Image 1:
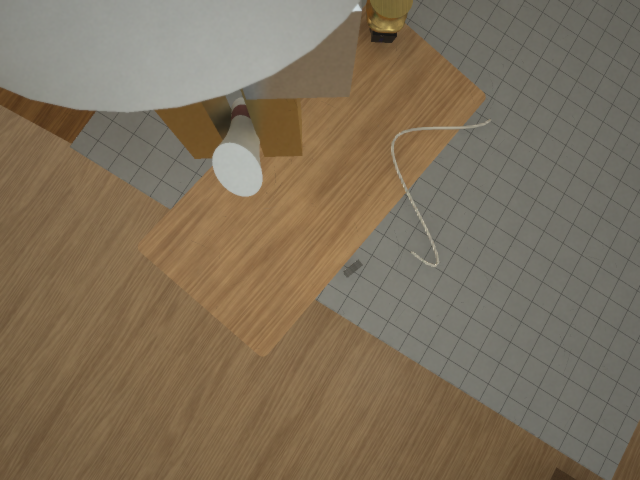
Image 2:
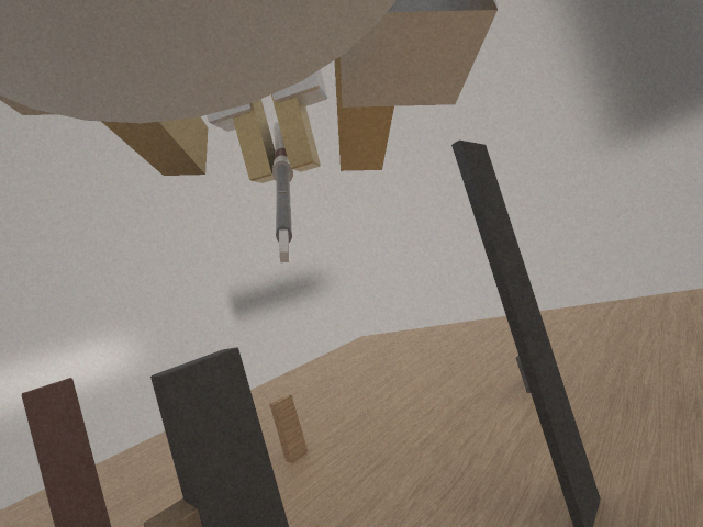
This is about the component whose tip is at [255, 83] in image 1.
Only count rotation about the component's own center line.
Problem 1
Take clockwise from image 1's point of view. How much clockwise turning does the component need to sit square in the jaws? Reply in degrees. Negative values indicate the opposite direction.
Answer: 21

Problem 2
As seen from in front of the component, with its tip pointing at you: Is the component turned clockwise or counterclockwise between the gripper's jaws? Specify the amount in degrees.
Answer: clockwise, 21°

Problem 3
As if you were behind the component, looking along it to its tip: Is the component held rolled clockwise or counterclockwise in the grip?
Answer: counterclockwise
